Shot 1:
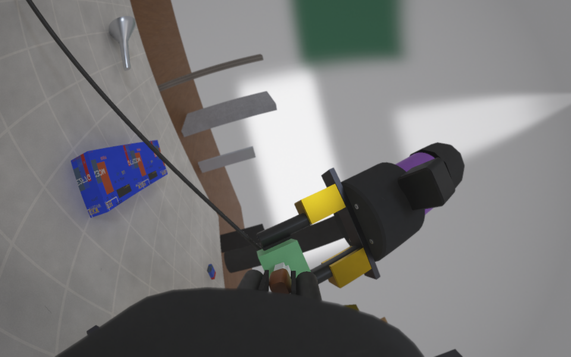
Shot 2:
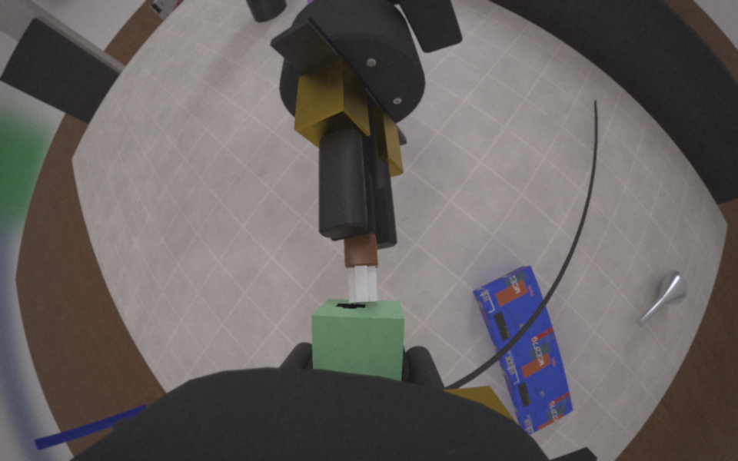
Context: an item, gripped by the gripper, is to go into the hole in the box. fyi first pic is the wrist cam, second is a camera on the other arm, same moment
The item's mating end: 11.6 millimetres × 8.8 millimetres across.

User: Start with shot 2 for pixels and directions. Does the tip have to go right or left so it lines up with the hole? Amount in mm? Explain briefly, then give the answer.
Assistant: Tip at (364, 302), hole at (351, 305)
Gap along the axis ≈ 1.4 mm
Pushed straight in, it lands at (364, 305)
Its miss has a component of 13.0 px right
Scale that way ≈ 2.39 px/mm
Offset = 13.0 / 2.39 = 5.4 mm
Answer: 5.4 mm left
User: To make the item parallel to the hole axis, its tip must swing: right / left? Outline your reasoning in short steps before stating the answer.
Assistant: Tip at (364, 302)
20 mm back along its center line: (361, 256)
If it were straight, that would be at (364, 255)
The difference has a component of 3.2 px left
At about 2.37 px/mm, that's 3.2 / 2.37 = 1.4 mm
Its rear end leans asin(1.4 / 20) = 4° that way, so its tip points right
Answer: left
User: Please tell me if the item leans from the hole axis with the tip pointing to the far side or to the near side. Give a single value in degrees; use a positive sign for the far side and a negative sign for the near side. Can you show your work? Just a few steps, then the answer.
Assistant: If it were straight, the item would be seen about 78° from end-on
It's seen about 92° from end-on
Its rear end leans 92 - 78 = 14° to the far side, so its tip points to the near side
Answer: -14
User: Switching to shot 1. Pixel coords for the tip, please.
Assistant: (282, 270)
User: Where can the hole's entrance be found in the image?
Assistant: (285, 276)
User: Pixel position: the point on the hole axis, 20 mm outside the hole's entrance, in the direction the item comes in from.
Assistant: (290, 283)
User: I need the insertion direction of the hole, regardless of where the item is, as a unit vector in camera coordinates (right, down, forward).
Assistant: [-0.12, 0.21, 0.97]
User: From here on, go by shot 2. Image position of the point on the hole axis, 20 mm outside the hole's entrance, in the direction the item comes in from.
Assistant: (351, 258)
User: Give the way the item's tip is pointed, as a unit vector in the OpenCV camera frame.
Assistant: [0.06, 0.96, -0.28]
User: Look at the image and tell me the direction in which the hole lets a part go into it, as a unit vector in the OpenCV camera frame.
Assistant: [-0.01, 1.00, -0.03]
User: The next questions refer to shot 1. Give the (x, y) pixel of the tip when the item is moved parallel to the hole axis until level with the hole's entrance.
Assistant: (282, 270)
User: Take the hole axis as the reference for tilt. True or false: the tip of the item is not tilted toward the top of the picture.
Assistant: False
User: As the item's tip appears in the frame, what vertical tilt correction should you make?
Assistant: Tip tilted down
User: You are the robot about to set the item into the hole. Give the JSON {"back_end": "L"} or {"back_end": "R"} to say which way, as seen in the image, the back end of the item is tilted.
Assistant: {"back_end": "L"}
